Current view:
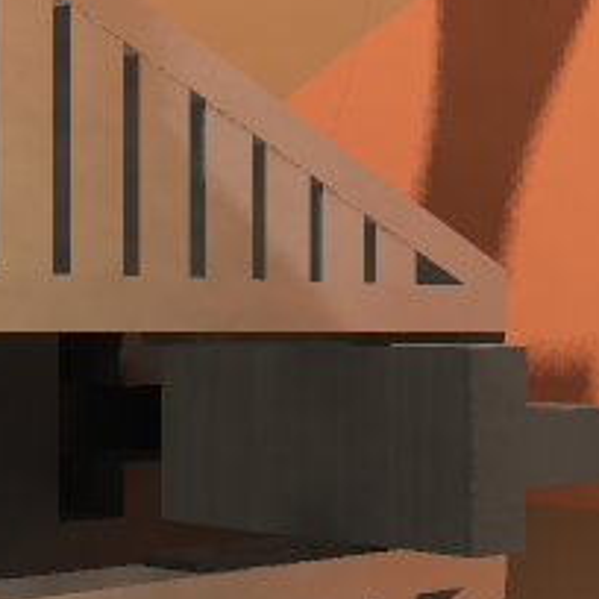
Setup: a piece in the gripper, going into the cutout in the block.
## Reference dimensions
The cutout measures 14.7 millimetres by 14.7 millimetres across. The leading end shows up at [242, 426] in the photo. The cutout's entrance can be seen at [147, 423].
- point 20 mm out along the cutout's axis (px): [300, 432]
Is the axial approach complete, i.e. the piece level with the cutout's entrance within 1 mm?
no
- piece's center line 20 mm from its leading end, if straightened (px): [405, 436]
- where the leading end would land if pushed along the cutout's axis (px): [184, 422]
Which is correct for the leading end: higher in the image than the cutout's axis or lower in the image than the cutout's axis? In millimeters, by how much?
0.2 mm higher
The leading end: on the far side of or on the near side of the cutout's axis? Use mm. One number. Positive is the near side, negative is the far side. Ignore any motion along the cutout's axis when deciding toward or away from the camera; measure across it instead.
-3.2
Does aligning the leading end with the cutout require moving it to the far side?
no
